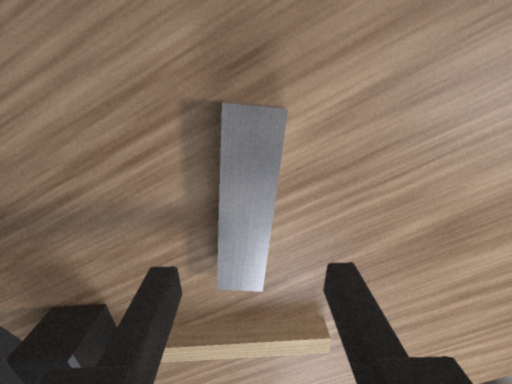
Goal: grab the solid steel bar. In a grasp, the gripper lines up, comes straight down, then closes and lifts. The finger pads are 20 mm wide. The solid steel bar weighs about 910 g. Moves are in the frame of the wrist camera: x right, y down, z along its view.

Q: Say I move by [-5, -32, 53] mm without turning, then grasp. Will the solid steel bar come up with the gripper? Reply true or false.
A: true

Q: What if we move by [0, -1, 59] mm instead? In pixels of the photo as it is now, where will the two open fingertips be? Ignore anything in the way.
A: [206, 248] and [301, 246]

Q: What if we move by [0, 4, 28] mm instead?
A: [195, 269] and [311, 267]

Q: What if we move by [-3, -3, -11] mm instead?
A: [166, 283] and [325, 279]

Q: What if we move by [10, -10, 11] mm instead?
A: [205, 254] and [337, 251]
